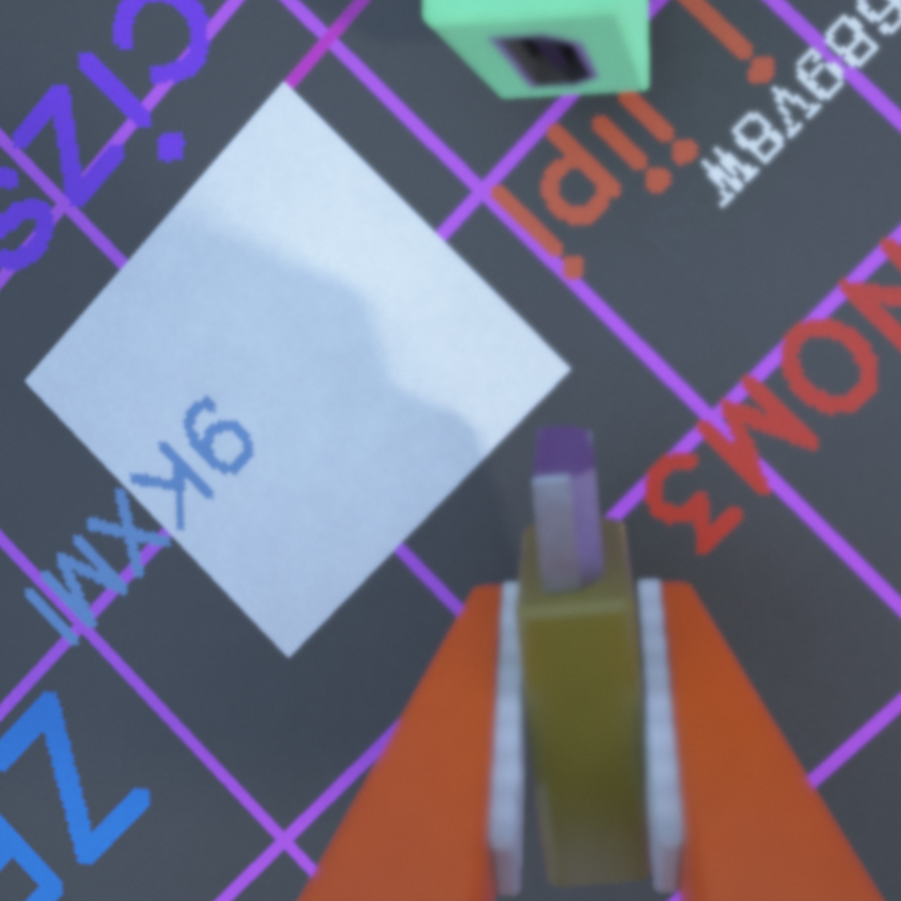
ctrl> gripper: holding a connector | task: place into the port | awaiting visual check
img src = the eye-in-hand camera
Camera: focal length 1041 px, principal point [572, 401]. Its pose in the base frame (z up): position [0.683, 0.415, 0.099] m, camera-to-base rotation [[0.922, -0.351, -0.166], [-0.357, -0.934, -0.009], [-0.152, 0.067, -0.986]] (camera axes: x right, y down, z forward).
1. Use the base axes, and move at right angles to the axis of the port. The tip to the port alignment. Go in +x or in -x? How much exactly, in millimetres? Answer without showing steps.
-x, 0.5 mm
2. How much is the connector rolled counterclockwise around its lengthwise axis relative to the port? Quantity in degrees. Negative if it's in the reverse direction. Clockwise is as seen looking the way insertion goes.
-9
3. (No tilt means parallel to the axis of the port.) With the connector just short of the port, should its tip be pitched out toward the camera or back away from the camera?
Back away from the camera
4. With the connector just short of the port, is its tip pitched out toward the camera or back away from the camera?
Out toward the camera
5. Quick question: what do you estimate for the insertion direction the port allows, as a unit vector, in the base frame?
[0.34, 0.94, 0.00]
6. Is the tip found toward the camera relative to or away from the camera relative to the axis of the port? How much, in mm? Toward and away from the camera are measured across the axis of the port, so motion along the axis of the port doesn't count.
Toward, 0.8 mm
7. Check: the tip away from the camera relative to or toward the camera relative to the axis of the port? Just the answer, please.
Toward
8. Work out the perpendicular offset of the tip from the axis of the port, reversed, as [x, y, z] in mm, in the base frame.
[-0.5, 0.2, -0.8]
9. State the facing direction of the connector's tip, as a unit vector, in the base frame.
[0.30, 0.94, 0.18]
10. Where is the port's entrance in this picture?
[550, 62]
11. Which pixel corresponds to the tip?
[563, 448]
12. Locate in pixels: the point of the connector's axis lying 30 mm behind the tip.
[594, 789]
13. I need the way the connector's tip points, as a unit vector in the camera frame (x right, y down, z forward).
[-0.08, -0.97, -0.24]
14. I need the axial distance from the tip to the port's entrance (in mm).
29.6 mm
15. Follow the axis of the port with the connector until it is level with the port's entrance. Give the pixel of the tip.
[555, 59]
